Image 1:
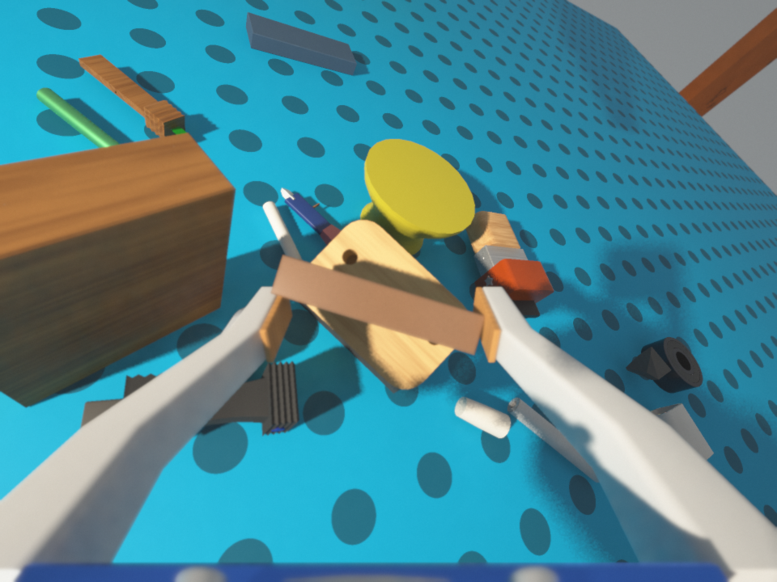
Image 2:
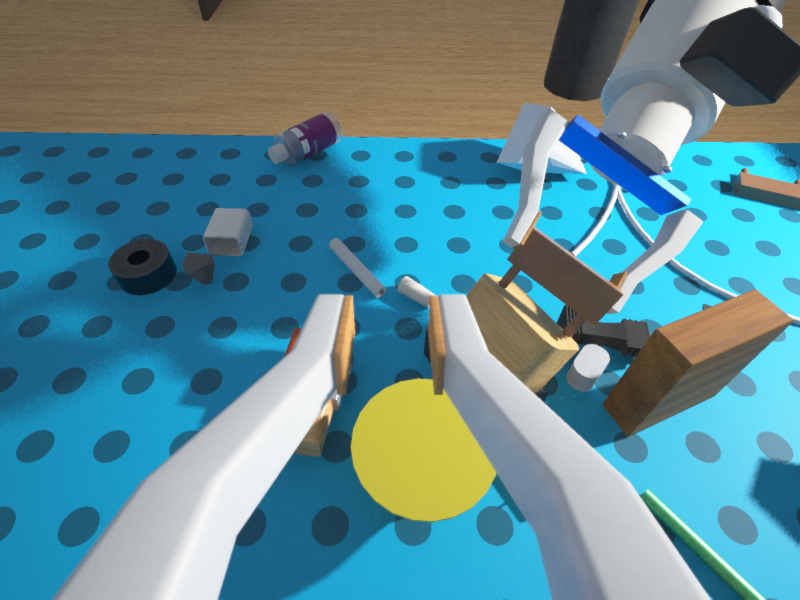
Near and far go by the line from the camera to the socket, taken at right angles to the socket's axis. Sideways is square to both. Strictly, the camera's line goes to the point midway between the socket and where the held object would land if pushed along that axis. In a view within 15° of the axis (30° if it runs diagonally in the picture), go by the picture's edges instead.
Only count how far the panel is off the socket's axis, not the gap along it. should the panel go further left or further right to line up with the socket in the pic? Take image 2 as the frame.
further left
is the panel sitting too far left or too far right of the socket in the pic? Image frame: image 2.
too far right
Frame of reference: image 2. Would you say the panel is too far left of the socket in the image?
No
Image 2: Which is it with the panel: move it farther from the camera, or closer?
Move it closer to the camera, 5.0 mm.
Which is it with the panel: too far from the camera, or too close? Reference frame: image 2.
Too far from the camera, 5.0 mm.
